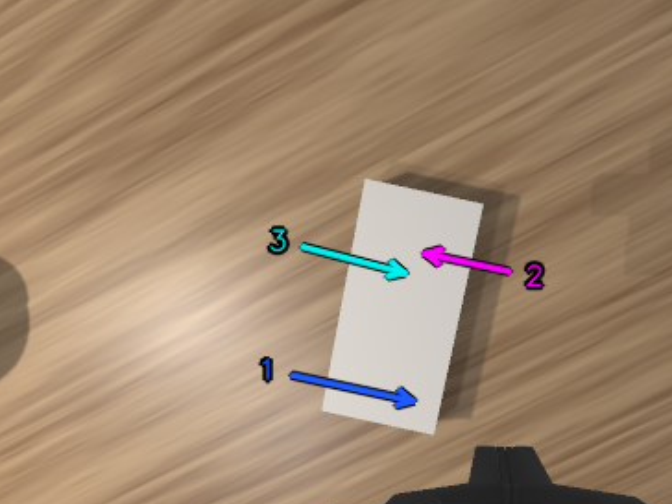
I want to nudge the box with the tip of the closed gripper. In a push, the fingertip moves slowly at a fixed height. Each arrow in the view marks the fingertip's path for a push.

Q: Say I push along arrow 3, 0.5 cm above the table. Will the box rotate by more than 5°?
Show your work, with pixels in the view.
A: The push goes from (303, 246) to (404, 273).
In the view, it goes mostly right.
The center of mass is at (403, 307).
The push's line passes above the center of mass.
Pushing right, above the center of mass, turns it clockwise.
Answer: Yes
